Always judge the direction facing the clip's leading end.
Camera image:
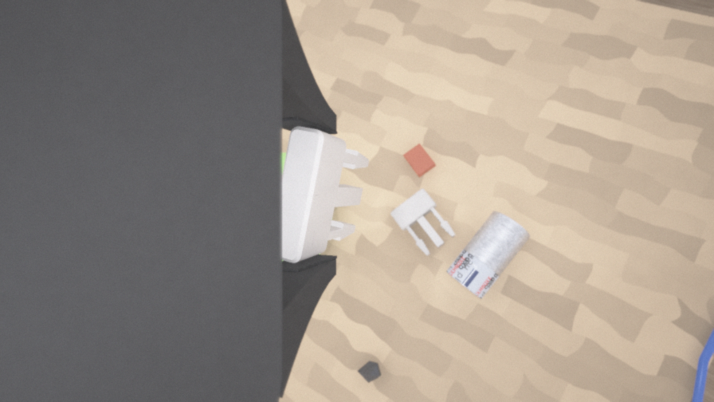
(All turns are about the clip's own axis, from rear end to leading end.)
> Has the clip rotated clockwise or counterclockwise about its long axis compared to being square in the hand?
counterclockwise
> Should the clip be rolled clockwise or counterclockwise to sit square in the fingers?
clockwise
